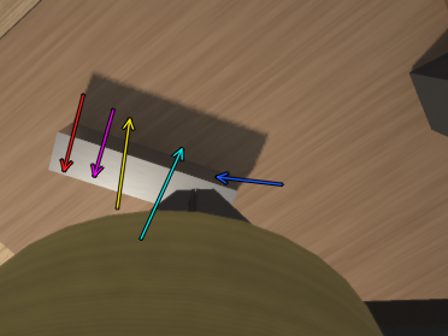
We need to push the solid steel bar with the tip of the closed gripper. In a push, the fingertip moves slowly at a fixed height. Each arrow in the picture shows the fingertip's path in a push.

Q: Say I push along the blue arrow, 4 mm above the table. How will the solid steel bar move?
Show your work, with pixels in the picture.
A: The push goes from [281, 184] to [217, 177].
In the picture, it goes mostly left.
The center of mass is at [147, 173]. Projected to the push's height, it's at [149, 169].
The push's line passes through the center of mass.
Pushing left, through the center of mass, slides it with almost no turn.
Answer: It slides along with almost no turn.
